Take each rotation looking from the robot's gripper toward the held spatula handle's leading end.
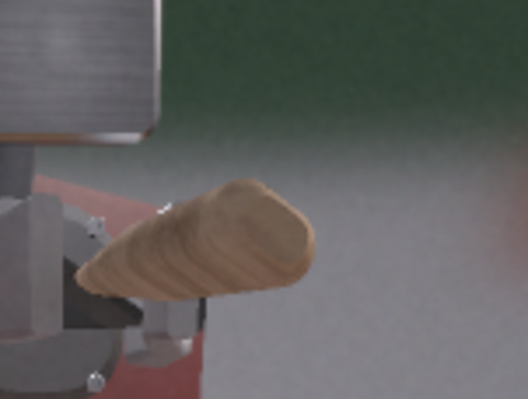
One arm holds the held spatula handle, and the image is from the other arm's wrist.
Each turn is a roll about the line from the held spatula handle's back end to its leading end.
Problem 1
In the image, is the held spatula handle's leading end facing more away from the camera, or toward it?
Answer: Toward
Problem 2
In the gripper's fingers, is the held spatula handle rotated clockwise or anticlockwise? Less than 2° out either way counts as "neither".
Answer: Anticlockwise
